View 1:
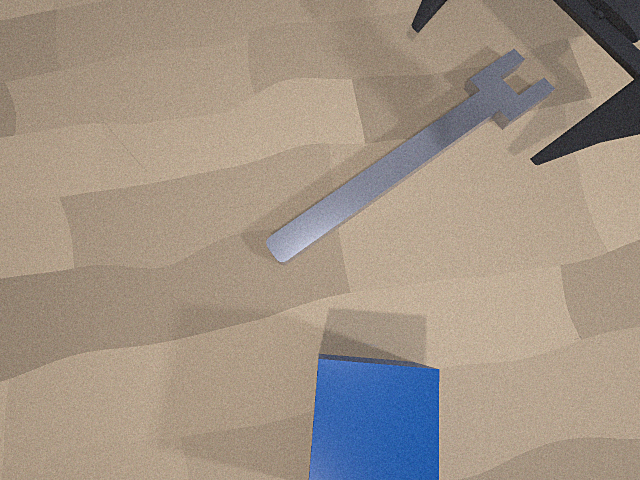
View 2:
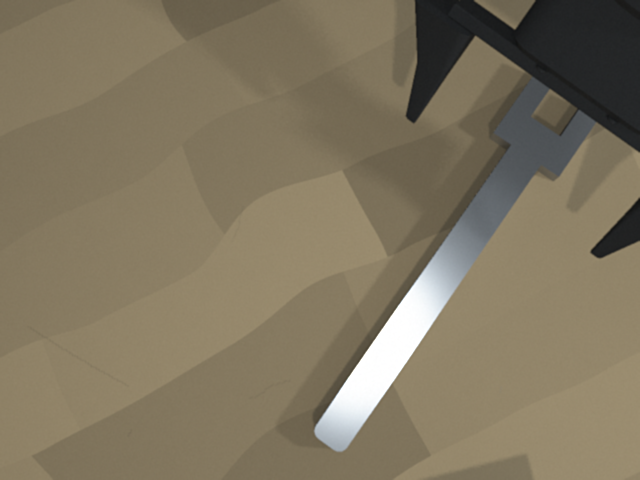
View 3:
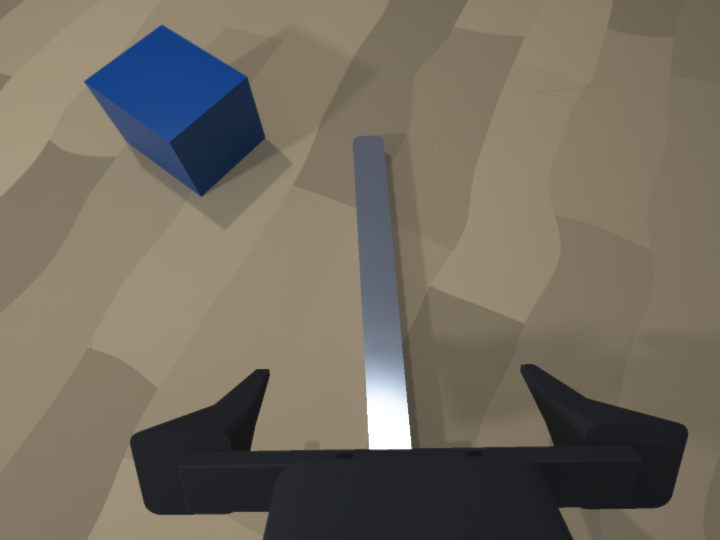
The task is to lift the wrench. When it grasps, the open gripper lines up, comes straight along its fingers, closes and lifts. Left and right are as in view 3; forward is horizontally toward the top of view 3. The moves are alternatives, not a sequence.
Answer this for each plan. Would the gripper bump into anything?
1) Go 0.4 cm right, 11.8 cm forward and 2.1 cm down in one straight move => No
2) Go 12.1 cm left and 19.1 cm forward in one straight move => Yes
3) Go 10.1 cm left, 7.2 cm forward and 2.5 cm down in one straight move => No
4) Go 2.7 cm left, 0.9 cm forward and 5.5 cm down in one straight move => Yes
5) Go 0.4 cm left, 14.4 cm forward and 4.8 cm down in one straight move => Yes
